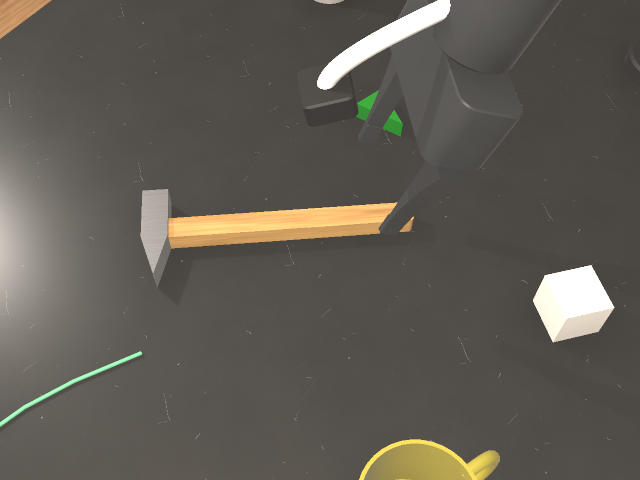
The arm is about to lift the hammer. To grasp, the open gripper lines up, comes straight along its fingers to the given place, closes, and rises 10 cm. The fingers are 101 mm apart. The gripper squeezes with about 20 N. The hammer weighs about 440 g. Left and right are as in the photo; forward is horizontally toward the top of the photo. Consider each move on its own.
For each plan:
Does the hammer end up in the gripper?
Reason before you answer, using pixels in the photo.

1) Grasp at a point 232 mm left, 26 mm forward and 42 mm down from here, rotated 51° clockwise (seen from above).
Open fingertips: (89, 217) and (171, 158)
Their height above the table: 39 mm
Way in: clear.
Between the pads: nothing. They close 12 mm short of it.
Answer: No.

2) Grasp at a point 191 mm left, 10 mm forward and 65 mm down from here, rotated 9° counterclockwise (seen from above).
Open fingertips: (165, 177) and (184, 257)
Their height above the table: 15 mm
Way in: clear.
The fingers overlap it by 9 mm from their tips.
Width at the pads: 57 mm
Once gripped, the pads press on it about 10° from head-on.
Weight: about 440 g
Center of mass: (175, 228)
The pads can hold that.
Answer: Yes.

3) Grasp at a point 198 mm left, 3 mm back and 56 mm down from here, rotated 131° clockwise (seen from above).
Open fingertips: (124, 198) and (206, 245)
Their height above the table: 24 mm
Way in: clear.
The fingers overlap it by 4 mm from their tips.
They meet a corner or a slope.
That's too steep for friction to hold.
Answer: No.
